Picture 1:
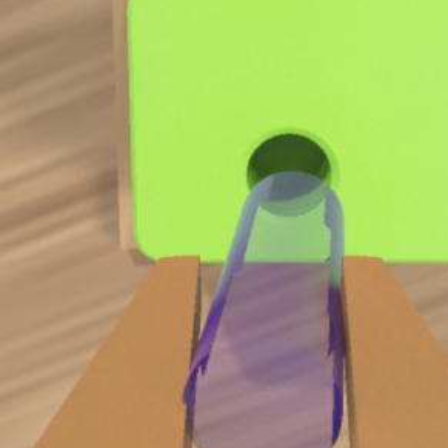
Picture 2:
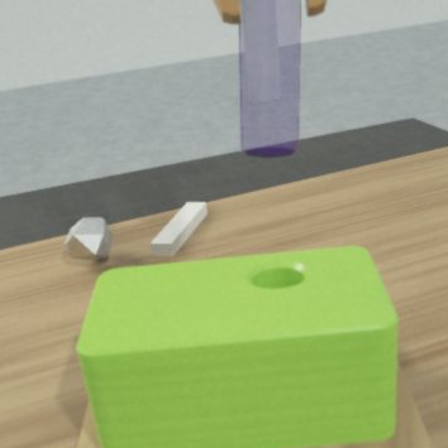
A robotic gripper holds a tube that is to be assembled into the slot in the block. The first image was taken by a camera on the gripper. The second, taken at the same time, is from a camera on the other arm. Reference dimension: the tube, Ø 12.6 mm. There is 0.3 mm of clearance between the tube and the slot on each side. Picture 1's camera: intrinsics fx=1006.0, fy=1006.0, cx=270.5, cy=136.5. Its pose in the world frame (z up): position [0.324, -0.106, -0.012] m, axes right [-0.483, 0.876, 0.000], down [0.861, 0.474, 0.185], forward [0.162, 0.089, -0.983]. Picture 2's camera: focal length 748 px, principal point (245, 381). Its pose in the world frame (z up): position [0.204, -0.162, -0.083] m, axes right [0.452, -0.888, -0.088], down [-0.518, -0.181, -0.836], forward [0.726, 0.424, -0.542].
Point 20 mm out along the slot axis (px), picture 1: (291, 211)

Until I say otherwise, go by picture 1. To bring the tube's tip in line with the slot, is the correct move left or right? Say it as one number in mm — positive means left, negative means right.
-0.1
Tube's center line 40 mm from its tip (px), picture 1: (267, 378)
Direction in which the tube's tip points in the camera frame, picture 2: [0.02, 0.88, 0.48]
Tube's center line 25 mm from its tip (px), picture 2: (269, 25)
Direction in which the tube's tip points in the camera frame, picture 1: [0.07, -0.25, 0.96]
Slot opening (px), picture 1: (289, 177)
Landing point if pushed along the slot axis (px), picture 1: (288, 165)
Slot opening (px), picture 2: (277, 274)
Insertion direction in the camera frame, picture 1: [0.00, -0.18, 0.98]
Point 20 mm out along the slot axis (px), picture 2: (272, 194)
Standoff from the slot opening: 30.1 mm
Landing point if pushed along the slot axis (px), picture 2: (278, 277)
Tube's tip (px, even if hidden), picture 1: (292, 218)
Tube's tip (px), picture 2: (269, 152)

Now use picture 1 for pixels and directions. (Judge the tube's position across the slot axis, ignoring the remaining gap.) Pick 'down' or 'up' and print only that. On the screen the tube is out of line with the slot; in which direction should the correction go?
down

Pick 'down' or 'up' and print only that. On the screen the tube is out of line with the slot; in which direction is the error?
up

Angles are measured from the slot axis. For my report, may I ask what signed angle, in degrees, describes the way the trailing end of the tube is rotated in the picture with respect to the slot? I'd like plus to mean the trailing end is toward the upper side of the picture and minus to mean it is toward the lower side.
-4°

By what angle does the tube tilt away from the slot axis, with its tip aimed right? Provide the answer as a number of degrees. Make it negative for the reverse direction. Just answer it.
4
